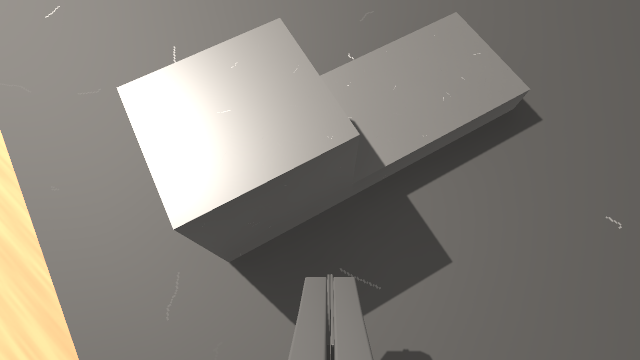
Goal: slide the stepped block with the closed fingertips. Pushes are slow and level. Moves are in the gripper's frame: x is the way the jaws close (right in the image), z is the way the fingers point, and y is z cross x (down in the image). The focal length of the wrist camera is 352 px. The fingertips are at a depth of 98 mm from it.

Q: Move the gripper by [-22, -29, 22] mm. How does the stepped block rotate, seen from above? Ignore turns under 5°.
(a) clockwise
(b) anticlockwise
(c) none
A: a

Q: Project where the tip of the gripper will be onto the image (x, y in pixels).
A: [260, 173]

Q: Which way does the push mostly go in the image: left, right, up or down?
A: up

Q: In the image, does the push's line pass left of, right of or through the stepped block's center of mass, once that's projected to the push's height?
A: Left of it
